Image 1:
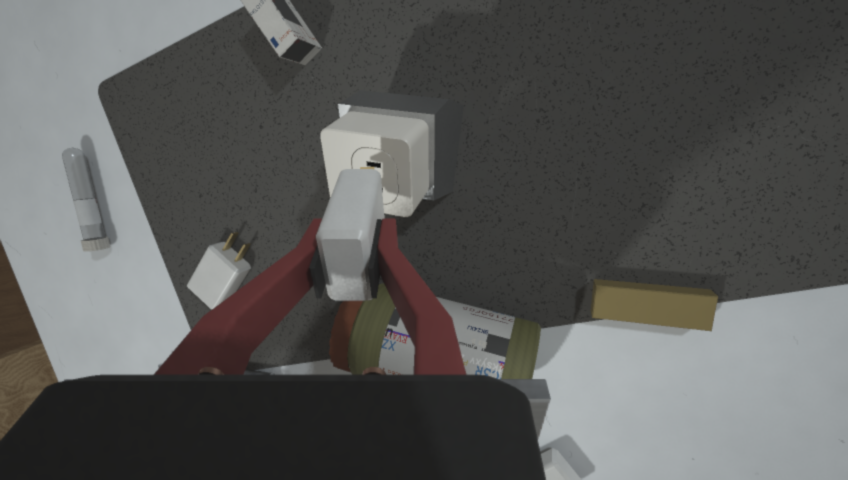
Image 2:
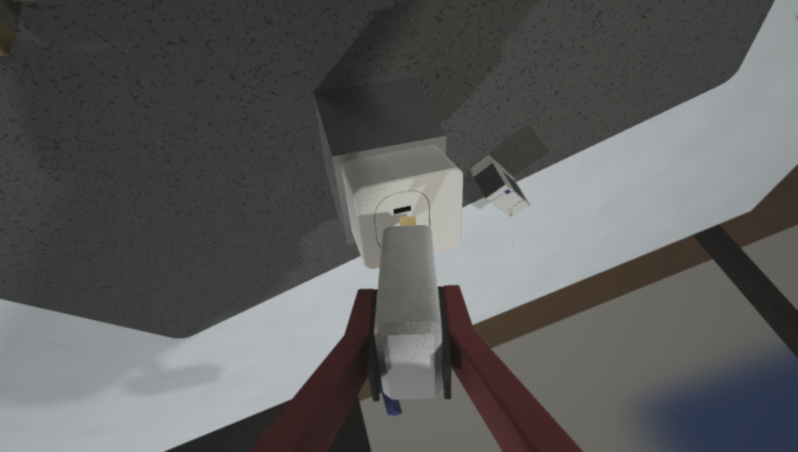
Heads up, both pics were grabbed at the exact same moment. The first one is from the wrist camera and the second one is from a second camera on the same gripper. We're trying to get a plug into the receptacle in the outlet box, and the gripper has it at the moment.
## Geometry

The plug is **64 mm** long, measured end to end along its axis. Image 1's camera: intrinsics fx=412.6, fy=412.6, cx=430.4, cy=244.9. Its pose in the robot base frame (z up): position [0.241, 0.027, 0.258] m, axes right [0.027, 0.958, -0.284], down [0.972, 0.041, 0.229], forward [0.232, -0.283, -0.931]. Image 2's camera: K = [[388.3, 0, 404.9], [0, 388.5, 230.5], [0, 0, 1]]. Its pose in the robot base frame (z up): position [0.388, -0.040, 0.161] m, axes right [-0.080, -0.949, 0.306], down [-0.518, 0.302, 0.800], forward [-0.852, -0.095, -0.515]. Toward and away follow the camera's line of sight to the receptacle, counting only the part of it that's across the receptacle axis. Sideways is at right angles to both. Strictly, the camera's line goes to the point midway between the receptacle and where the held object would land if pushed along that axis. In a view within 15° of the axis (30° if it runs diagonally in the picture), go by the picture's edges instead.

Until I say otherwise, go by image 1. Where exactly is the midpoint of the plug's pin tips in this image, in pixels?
(368, 180)

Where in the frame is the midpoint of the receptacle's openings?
(374, 177)

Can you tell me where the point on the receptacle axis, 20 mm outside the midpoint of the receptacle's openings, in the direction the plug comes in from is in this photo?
(356, 196)

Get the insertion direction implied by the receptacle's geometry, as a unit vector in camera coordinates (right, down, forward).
[0.31, -0.56, 0.77]

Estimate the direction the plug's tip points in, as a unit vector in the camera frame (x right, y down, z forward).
[0.00, -0.60, 0.80]

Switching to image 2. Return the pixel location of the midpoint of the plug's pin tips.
(408, 230)

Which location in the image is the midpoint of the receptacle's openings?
(403, 222)

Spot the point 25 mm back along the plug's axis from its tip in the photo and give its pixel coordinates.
(409, 271)

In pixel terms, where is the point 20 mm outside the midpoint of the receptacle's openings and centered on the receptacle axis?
(419, 251)

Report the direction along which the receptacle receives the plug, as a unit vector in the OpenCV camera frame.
[-0.31, -0.54, 0.78]

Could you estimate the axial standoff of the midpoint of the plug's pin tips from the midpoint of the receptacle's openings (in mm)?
5.3

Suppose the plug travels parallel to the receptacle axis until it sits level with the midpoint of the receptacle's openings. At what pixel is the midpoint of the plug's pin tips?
(404, 223)

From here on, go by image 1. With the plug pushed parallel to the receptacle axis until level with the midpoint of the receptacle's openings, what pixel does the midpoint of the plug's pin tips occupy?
(373, 175)

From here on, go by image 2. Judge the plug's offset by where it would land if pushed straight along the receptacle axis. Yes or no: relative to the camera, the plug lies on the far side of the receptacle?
Yes

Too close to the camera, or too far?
Too far.
